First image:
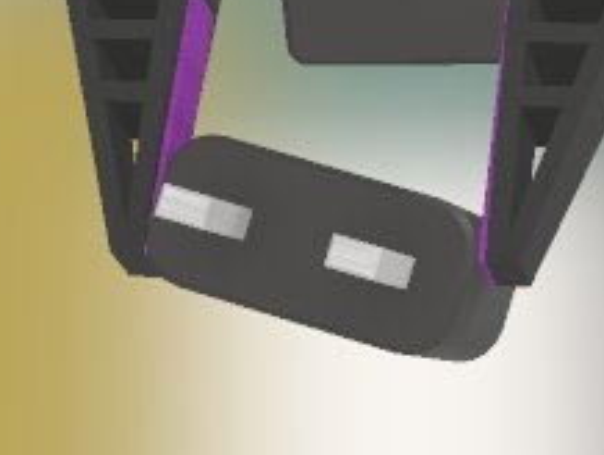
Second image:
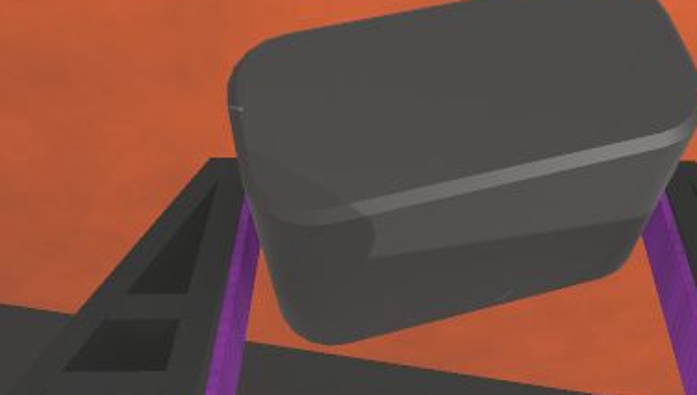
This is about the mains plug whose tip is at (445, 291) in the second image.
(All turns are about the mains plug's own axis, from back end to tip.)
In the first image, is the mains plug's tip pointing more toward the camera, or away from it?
Toward

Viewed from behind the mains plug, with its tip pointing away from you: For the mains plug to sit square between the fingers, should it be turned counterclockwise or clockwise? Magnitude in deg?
Clockwise, 15°

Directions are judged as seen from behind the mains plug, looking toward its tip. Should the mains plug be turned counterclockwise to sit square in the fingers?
No
